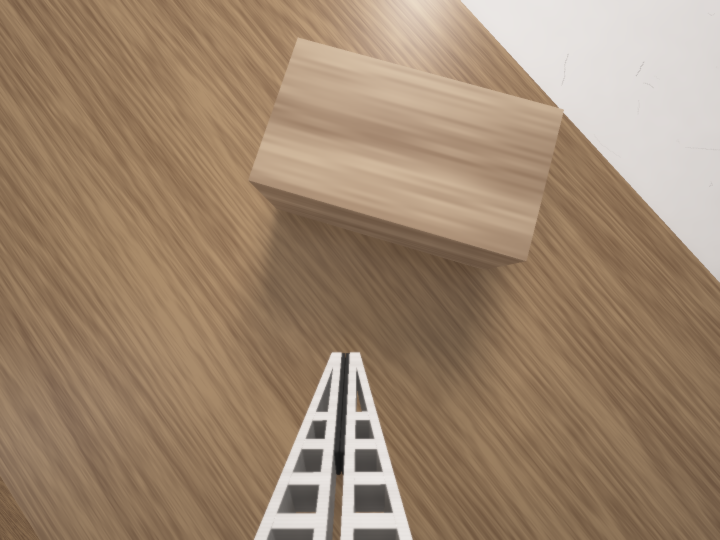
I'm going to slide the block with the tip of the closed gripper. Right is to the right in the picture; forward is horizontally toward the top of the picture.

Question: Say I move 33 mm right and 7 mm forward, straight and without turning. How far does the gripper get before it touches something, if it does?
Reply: All the way
